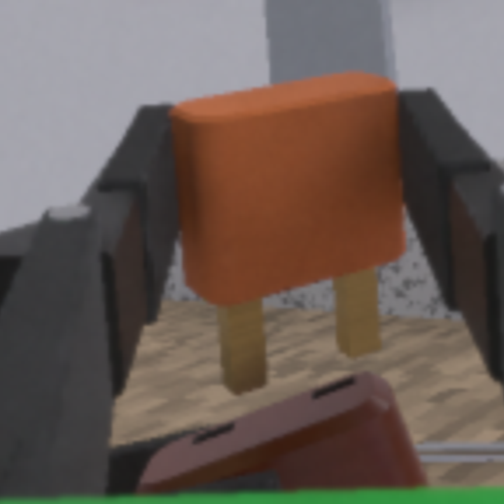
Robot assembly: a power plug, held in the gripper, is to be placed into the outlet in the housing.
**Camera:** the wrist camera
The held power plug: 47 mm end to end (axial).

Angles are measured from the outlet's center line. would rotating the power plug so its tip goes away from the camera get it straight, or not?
no
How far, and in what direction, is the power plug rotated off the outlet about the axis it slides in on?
29 degrees counterclockwise
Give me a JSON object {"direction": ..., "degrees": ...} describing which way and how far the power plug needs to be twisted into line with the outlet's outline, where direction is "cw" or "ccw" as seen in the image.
{"direction": "cw", "degrees": 29}
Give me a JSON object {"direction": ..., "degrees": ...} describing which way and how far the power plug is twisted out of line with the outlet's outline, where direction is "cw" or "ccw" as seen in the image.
{"direction": "ccw", "degrees": 29}
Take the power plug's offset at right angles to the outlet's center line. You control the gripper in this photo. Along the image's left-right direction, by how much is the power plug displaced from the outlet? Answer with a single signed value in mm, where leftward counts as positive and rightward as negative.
-7.3 mm
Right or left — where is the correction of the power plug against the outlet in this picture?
Left
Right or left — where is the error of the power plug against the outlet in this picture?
Right
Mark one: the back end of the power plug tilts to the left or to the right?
right
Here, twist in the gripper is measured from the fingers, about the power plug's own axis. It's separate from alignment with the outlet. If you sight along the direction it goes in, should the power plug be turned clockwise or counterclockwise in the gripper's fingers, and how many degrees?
Clockwise, 29 degrees
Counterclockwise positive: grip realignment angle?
-29°
